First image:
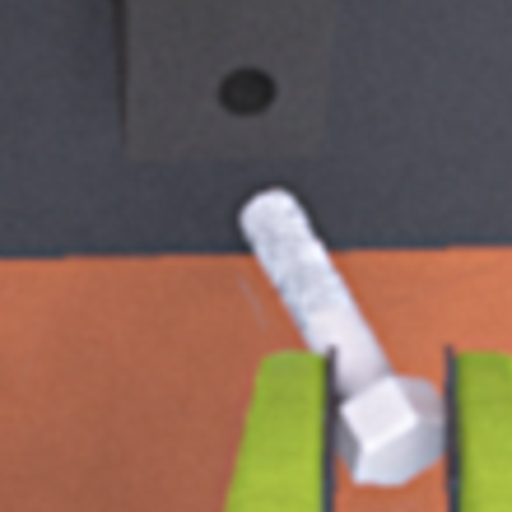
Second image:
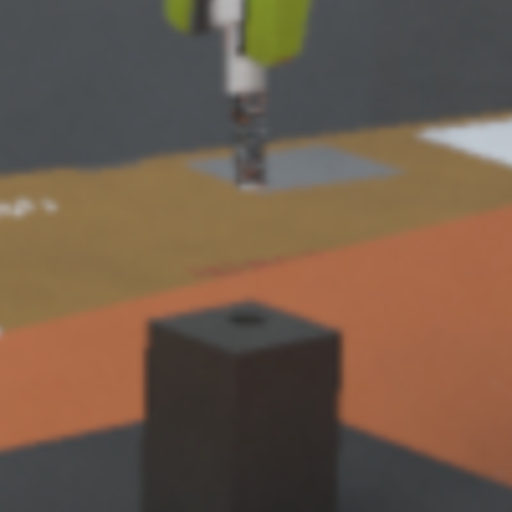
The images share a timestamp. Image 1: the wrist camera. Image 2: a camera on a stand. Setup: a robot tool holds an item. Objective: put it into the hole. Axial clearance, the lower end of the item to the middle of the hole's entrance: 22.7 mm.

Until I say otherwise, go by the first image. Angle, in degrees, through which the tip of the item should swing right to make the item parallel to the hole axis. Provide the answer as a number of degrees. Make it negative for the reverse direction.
+15

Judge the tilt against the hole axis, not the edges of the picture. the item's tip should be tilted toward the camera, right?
no

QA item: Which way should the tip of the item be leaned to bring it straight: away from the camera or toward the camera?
The tip should be leaned 12° away from the camera.

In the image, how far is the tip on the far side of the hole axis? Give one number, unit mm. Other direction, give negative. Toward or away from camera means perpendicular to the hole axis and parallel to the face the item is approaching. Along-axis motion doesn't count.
-0.5
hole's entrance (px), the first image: [247, 92]
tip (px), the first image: [267, 212]
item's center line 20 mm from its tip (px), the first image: [348, 353]
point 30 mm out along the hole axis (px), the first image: [280, 260]
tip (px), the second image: [252, 188]
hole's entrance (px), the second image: [247, 320]
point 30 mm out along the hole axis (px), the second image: [253, 145]
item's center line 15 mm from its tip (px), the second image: [247, 98]
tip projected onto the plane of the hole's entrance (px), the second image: [247, 320]
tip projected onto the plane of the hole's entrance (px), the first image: [243, 90]

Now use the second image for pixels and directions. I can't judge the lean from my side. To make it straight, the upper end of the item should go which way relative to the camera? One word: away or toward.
toward

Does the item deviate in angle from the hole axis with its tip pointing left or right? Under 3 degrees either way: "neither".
right

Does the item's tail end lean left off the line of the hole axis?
yes
